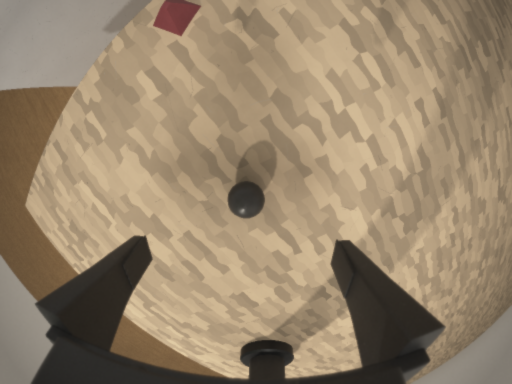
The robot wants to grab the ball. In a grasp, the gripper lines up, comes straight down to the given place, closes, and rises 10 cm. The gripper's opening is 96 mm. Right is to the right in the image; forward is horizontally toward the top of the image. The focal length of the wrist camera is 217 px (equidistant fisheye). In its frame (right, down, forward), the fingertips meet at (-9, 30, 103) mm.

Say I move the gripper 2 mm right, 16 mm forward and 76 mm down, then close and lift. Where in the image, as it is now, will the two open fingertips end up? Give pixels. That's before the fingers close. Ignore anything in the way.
(189, 176) and (309, 177)

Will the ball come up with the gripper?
No

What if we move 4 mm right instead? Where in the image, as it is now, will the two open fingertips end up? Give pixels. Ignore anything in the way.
(155, 248) and (339, 251)

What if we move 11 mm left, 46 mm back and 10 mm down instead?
(158, 290) and (298, 298)

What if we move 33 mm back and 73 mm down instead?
(192, 230) and (302, 231)

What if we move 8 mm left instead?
(136, 246) and (317, 253)

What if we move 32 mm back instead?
(163, 288) and (322, 294)

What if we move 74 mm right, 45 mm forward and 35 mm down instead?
(287, 147) and (421, 157)

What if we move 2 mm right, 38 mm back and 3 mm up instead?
(166, 299) and (323, 304)

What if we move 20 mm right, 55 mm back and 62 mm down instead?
(215, 259) and (323, 259)
